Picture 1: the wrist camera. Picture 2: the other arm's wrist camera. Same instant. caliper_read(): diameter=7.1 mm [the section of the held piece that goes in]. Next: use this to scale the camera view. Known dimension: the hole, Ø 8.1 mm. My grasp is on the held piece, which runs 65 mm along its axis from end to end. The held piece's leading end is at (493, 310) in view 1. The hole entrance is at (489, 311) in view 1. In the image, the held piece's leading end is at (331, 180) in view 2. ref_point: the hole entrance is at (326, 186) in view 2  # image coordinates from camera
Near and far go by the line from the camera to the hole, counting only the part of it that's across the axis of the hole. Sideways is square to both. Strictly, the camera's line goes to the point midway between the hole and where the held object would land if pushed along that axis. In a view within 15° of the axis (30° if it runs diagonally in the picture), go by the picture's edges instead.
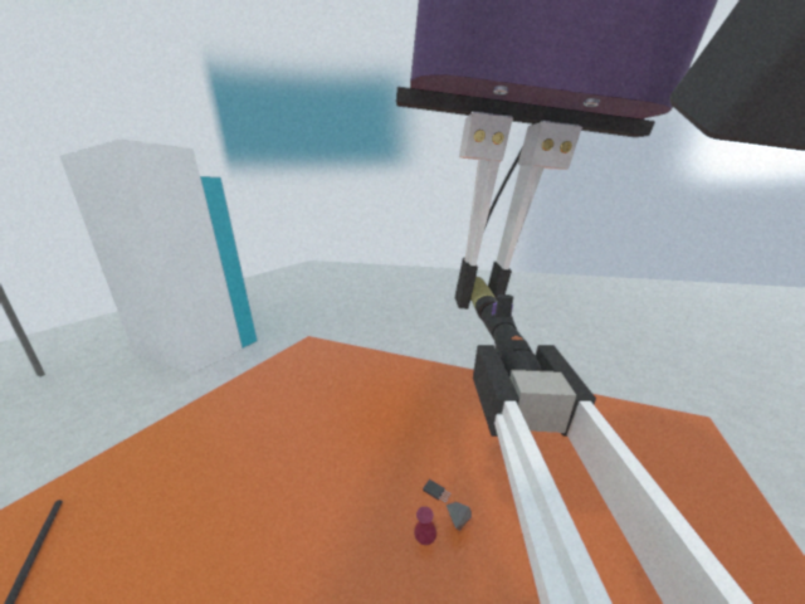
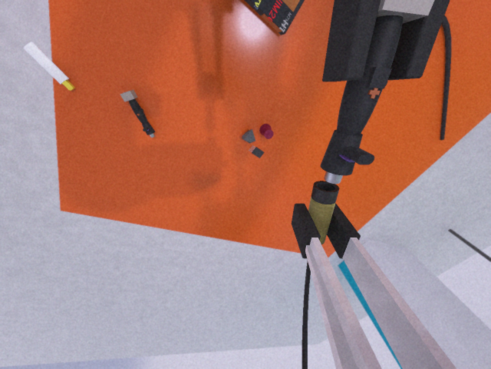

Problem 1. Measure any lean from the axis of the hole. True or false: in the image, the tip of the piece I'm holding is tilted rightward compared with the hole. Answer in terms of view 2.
False
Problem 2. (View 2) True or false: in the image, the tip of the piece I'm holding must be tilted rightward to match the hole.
True
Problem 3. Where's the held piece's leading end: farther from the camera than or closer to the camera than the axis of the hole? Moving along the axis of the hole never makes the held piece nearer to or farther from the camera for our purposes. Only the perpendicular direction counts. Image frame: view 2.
closer
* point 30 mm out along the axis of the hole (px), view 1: (508, 347)
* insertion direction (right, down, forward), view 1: [0.01, -0.44, 0.90]
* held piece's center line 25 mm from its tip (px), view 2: (351, 123)
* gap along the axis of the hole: 5 mm
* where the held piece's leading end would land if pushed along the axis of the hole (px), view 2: (329, 189)
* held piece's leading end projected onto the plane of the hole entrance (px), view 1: (490, 305)
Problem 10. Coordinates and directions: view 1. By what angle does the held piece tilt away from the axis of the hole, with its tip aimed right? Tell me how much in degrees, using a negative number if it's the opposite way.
1.7
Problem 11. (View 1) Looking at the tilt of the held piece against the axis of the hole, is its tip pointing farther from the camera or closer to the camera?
farther
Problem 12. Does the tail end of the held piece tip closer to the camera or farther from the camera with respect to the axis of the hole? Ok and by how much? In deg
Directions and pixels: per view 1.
3.6° closer
